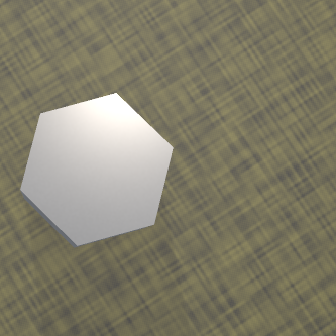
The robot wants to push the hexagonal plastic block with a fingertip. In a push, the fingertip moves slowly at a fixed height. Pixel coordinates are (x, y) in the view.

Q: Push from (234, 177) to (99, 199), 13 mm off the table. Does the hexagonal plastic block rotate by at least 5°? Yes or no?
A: Yes
